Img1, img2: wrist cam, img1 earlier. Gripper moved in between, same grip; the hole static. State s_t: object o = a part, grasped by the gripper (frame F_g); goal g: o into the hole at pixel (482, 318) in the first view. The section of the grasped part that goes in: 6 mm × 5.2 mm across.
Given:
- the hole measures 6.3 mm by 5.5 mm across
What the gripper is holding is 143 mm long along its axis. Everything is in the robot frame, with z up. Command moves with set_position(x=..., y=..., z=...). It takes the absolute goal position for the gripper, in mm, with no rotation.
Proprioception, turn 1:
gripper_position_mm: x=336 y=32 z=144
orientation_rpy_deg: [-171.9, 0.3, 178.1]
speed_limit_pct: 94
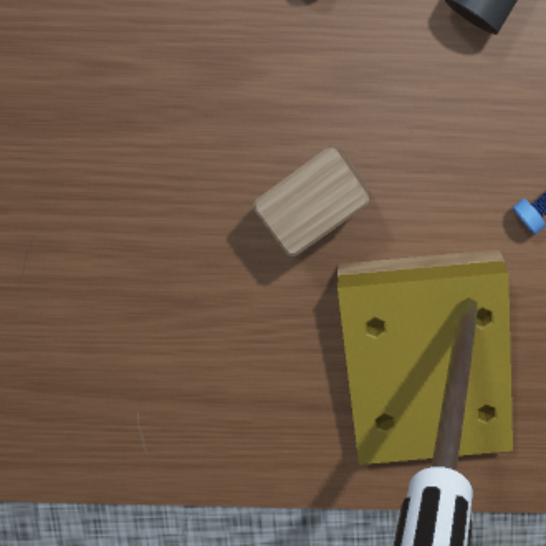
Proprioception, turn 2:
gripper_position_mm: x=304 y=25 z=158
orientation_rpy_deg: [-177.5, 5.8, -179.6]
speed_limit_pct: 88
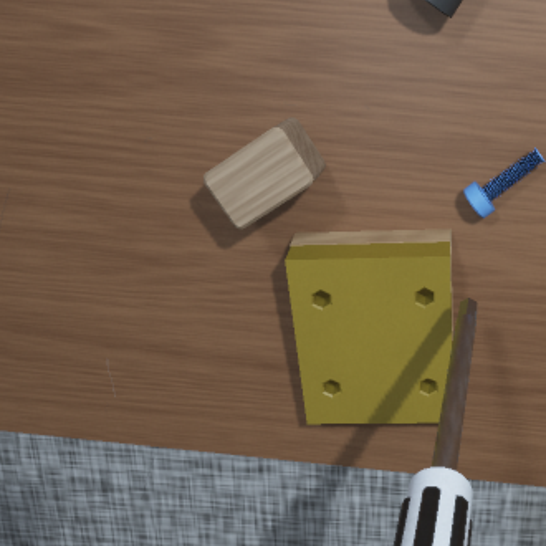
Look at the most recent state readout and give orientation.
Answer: [-177.5, 5.8, -179.6]
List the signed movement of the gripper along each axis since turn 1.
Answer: x=-32 y=-7 z=14
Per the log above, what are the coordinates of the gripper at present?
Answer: x=304 y=25 z=158
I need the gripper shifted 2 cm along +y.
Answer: set_position(x=304, y=45, z=158)
